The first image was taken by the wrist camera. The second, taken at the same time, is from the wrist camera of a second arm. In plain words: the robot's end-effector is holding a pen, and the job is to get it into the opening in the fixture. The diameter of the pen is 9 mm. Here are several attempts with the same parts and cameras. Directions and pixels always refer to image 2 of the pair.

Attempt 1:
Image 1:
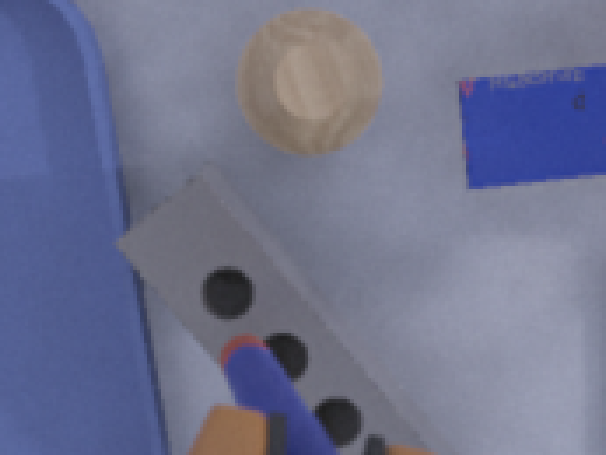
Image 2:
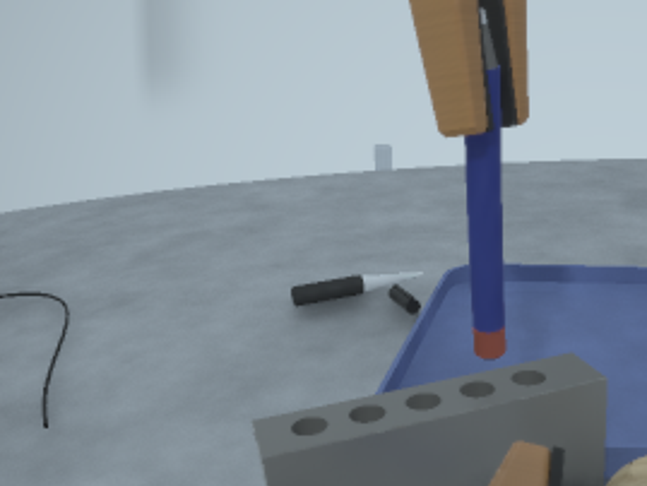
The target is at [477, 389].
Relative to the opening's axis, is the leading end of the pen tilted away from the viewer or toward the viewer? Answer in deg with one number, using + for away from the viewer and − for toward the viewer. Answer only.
8
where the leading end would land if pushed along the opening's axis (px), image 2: [491, 379]

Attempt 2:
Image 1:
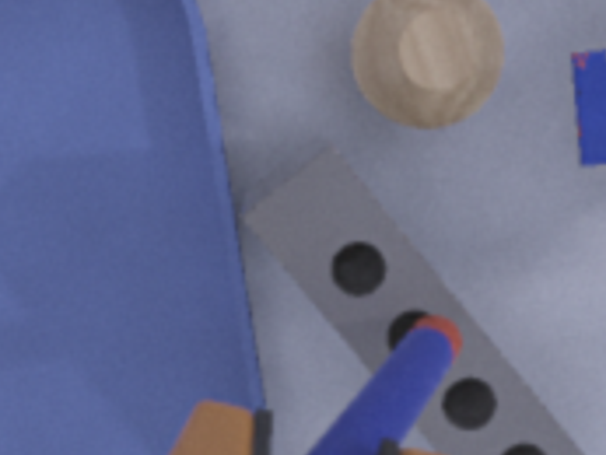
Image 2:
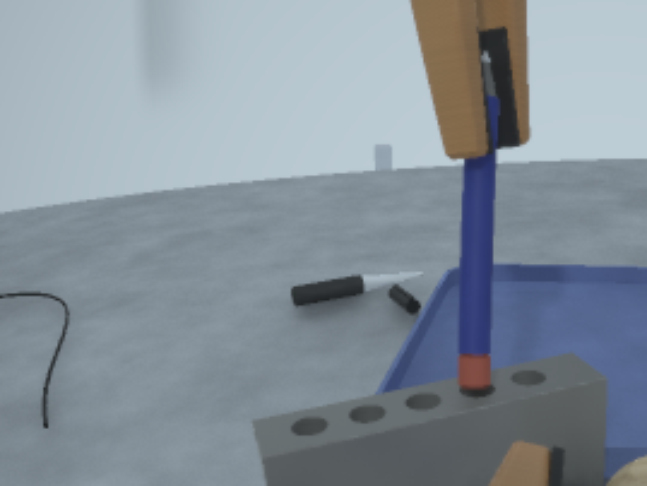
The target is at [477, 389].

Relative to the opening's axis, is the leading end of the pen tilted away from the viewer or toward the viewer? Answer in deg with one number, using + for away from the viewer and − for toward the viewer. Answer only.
-20
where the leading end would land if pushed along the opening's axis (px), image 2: [474, 395]

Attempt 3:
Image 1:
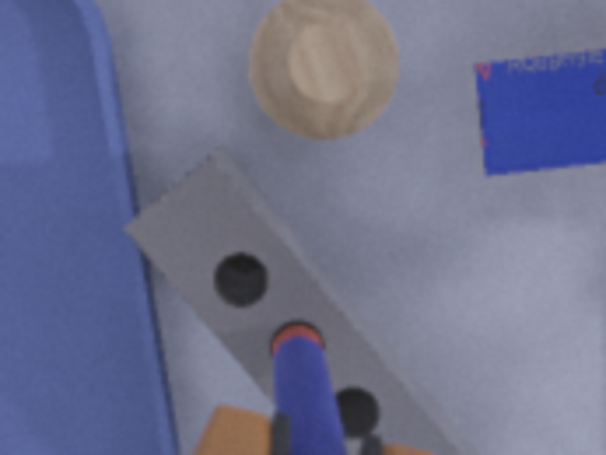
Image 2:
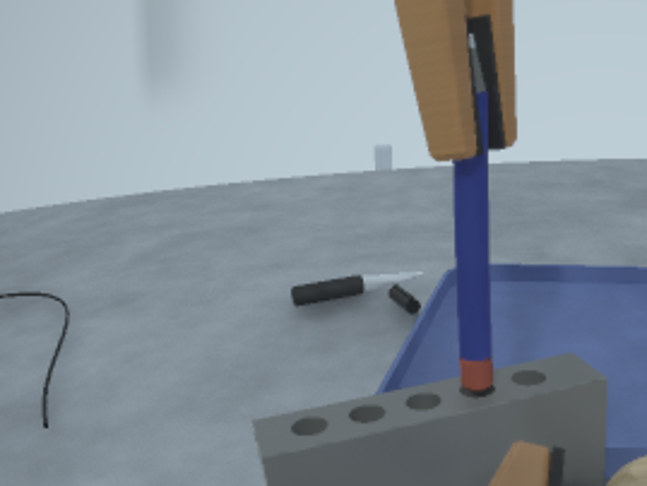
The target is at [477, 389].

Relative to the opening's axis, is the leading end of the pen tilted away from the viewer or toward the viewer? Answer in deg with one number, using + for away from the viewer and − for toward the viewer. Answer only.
0
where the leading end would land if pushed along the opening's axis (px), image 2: [477, 389]

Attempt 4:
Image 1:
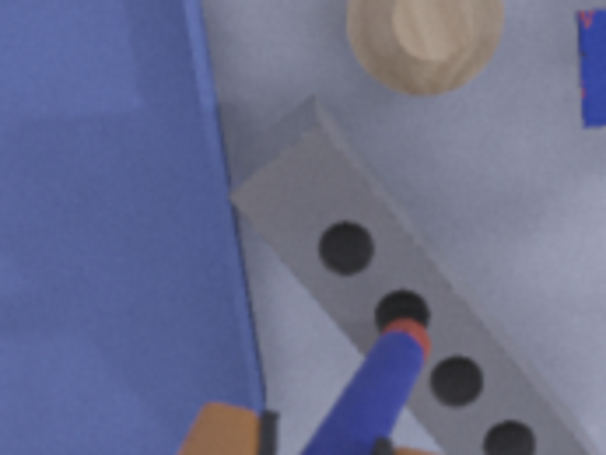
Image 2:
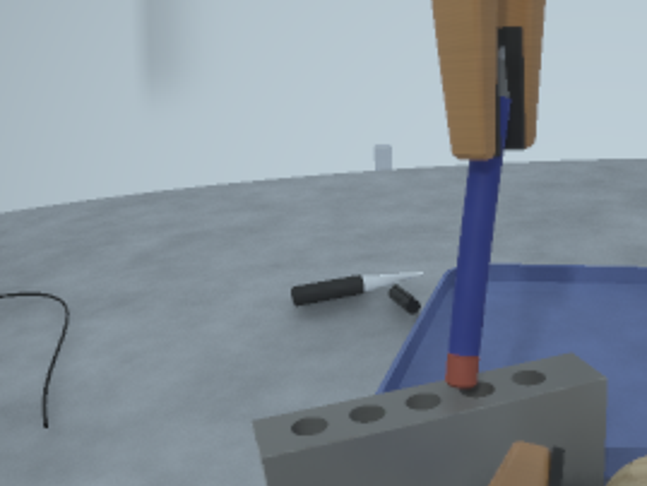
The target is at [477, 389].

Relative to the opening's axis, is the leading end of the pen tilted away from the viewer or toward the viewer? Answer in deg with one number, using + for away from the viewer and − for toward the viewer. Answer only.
-12
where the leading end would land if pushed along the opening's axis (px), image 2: [460, 388]
